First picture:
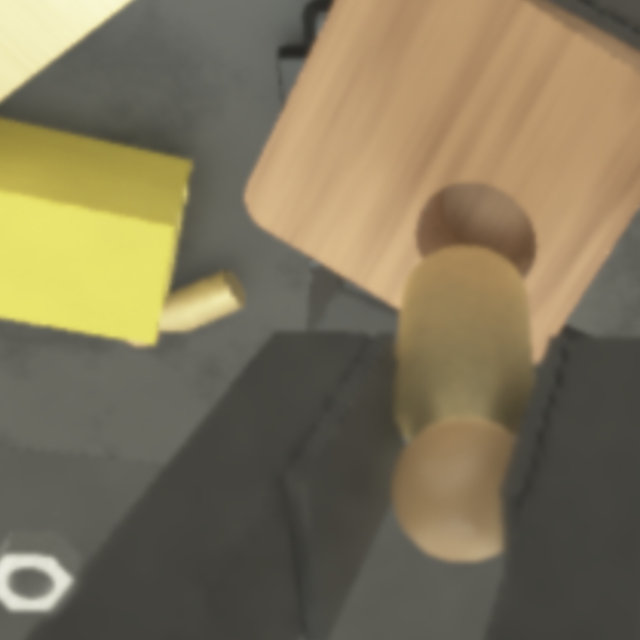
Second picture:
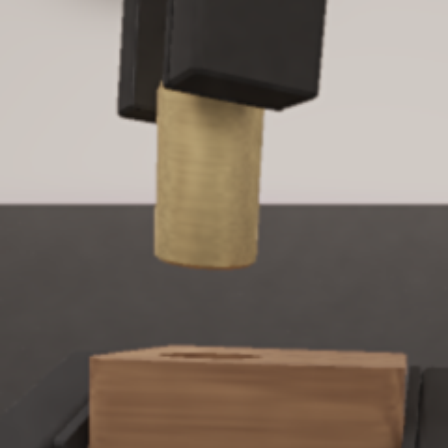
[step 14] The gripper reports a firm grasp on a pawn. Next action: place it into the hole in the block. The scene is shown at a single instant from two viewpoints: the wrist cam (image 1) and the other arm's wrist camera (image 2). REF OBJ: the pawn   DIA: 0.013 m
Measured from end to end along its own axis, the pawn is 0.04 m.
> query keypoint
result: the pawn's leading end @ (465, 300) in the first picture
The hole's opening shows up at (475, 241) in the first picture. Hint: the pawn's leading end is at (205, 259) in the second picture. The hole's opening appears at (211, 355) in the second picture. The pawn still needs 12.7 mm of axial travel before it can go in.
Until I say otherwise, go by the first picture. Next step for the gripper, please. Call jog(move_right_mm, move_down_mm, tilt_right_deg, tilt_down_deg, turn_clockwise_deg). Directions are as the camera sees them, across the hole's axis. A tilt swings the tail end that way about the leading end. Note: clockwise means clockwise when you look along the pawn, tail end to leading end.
jog(-2.0, -1.6, -14, -3, 0)
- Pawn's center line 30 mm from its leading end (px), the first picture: (464, 461)
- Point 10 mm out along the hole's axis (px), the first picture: (452, 275)
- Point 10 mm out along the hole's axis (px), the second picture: (212, 281)
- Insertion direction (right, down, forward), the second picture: [-0.03, 1.00, 0.07]
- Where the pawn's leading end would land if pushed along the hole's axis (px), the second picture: (204, 356)
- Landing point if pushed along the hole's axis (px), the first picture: (494, 255)
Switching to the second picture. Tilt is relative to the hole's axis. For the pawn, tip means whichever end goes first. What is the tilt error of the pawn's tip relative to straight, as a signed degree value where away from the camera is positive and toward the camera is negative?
+15°
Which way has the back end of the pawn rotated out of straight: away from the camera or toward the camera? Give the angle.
Toward the camera, 15°
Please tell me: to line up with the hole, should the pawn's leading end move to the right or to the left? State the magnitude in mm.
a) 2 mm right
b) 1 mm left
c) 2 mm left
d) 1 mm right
d
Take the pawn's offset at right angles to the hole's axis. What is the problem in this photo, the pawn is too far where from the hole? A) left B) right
A
